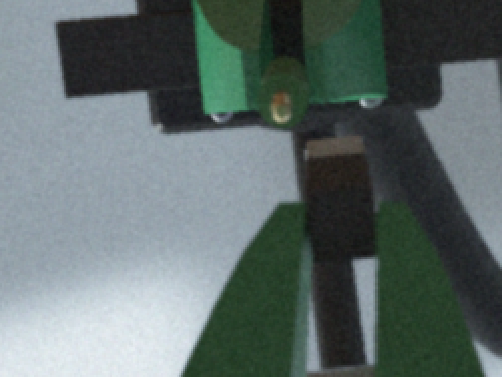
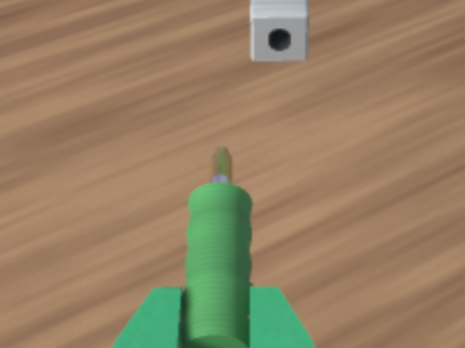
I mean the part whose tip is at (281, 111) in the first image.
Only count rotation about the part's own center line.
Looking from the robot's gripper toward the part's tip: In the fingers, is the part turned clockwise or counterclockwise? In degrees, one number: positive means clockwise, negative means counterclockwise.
0
